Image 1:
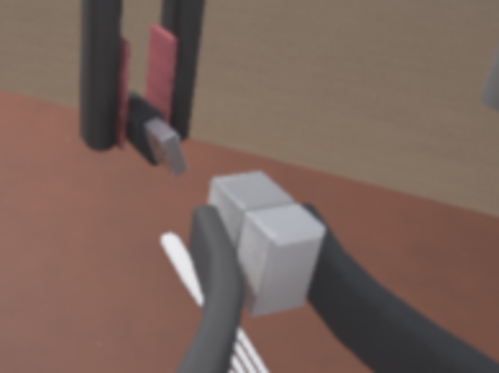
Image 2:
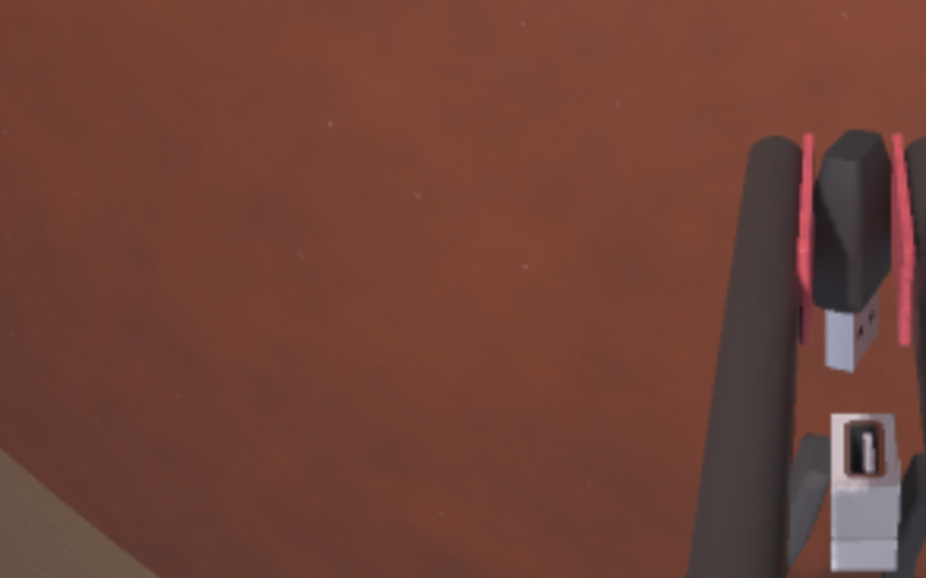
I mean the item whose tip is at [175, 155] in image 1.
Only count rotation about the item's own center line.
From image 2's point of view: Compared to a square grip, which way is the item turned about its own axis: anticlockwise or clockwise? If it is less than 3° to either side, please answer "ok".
Clockwise

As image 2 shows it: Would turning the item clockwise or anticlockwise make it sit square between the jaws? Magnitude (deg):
22° anticlockwise

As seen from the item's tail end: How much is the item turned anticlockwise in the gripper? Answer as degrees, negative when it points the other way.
-22
